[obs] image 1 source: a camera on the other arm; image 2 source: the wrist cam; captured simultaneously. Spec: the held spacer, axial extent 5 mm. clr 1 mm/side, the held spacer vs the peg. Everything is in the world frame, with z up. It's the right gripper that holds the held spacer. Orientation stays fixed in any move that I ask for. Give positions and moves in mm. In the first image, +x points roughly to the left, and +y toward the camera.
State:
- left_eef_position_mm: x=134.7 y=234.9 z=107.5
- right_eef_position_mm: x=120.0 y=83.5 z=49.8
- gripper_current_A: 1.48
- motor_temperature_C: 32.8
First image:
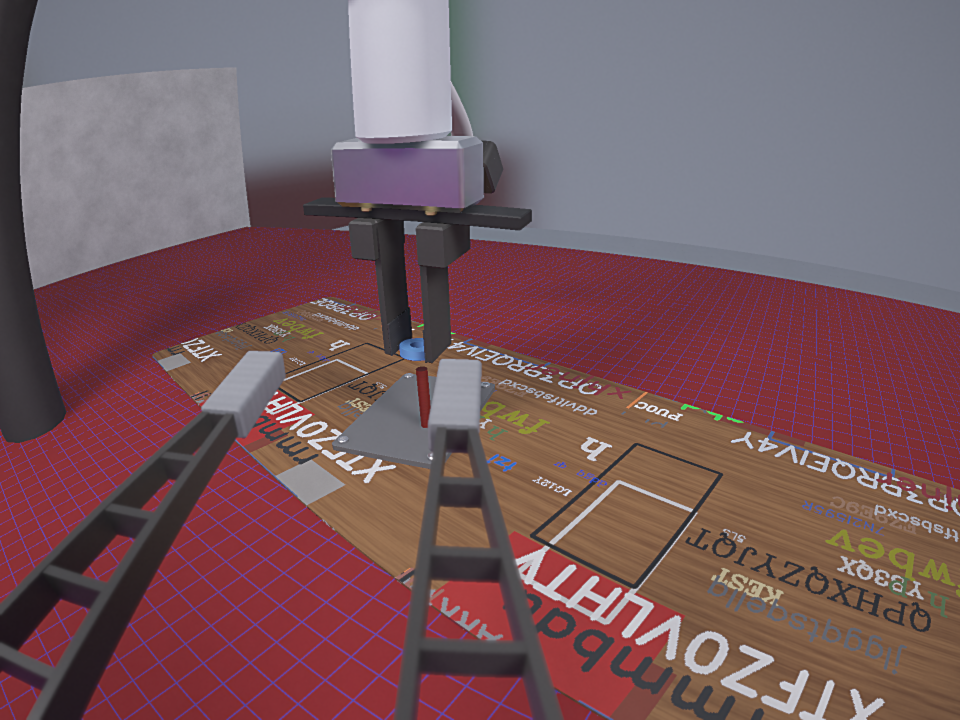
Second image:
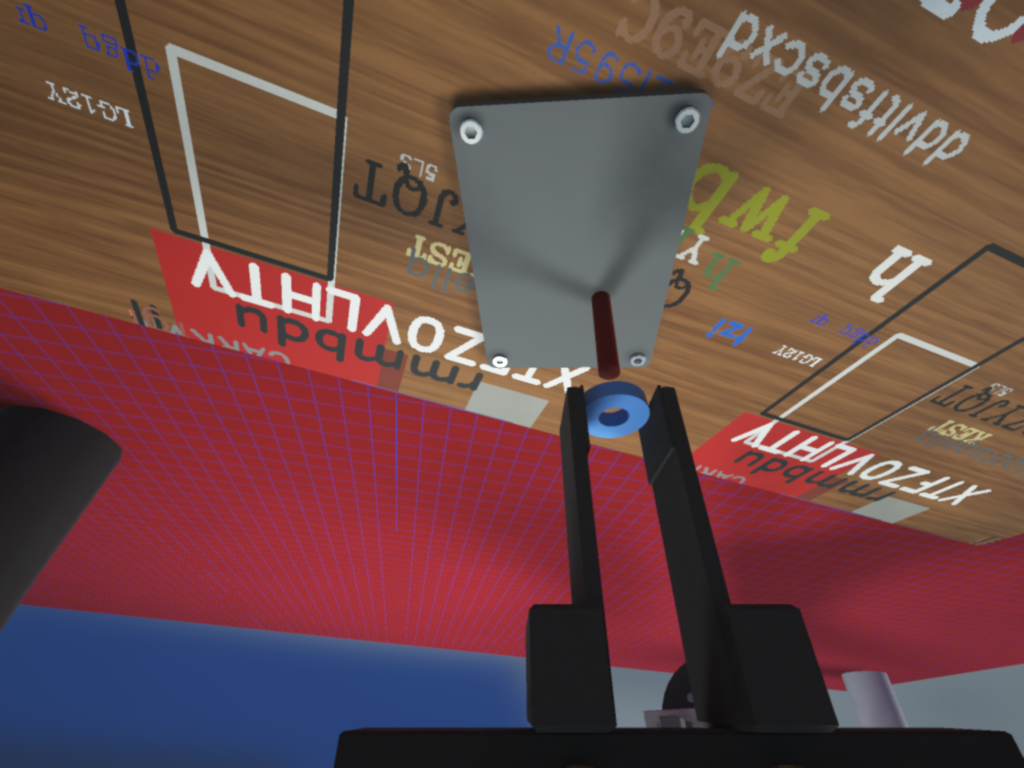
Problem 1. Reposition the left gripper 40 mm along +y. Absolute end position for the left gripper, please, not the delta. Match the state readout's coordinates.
x=134.7 y=274.9 z=107.5

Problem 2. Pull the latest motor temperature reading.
32.8 C
